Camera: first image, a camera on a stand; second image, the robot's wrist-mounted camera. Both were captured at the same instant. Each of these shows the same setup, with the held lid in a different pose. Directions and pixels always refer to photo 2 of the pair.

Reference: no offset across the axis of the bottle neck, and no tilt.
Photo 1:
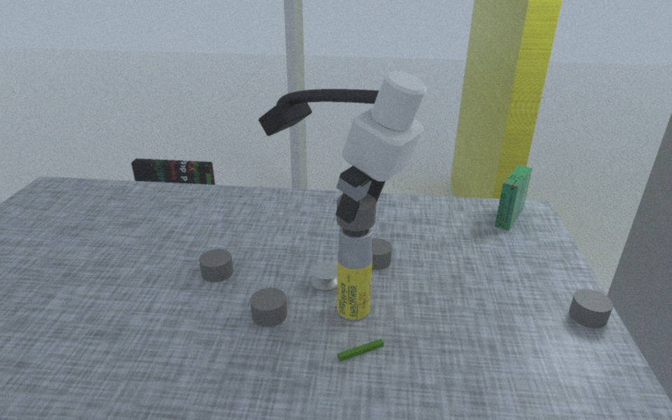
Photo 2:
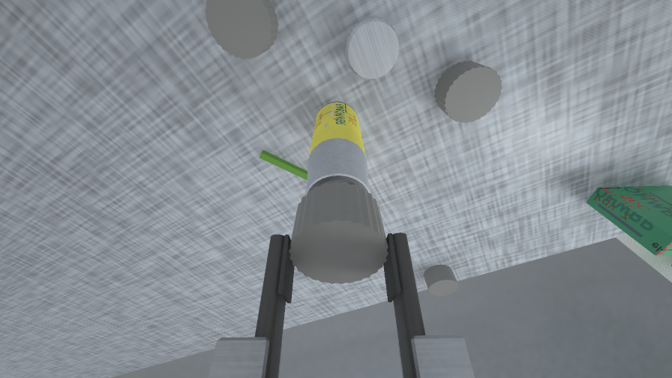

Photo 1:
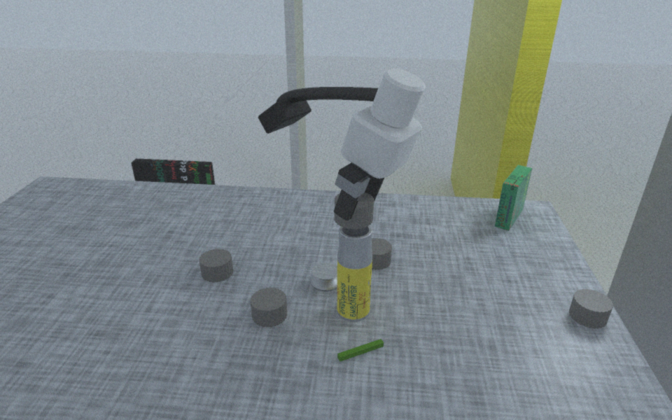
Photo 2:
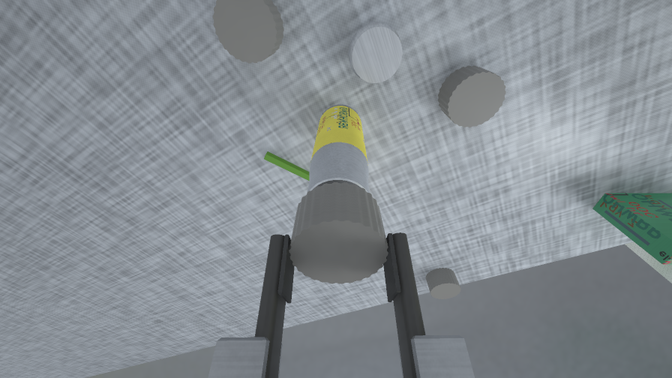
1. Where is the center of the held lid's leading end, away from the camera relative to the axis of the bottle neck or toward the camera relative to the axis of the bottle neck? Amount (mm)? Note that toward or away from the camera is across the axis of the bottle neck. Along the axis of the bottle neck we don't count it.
toward, 3.4 mm
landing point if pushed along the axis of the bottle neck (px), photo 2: (338, 201)
